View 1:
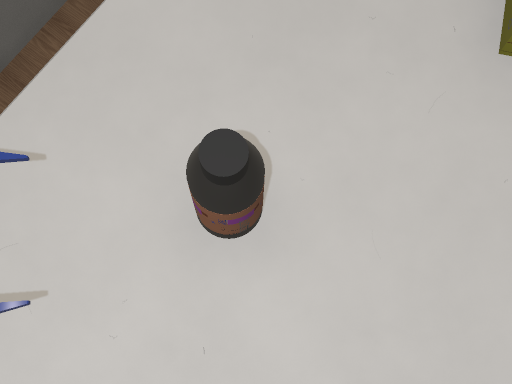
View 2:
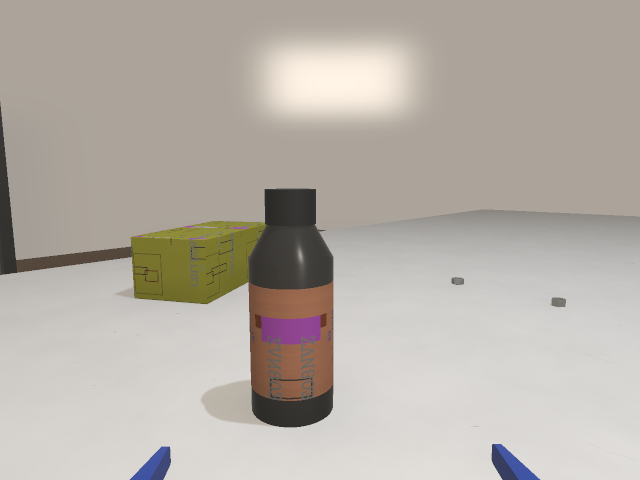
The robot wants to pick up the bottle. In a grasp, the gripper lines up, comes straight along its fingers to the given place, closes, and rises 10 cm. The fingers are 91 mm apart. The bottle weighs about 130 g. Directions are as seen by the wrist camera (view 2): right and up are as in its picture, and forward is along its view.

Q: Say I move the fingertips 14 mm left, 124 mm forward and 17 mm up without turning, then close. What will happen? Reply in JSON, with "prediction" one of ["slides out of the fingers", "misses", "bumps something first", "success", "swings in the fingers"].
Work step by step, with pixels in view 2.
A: Open fingertips: [220, 316] and [381, 315]
Their height above the table: 54 mm
Way in: clear.
The fingers overlap it by 23 mm from their tips.
Width at the pads: 46 mm
Once gripped, the pads press on it head-on.
Weight: about 130 g
Center of mass: [291, 315]
The pads can hold that.
Answer: {"prediction": "success"}

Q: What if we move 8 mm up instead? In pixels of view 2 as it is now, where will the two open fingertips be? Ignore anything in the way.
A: [170, 425] and [491, 423]

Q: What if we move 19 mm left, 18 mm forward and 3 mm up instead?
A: [129, 418] and [411, 416]
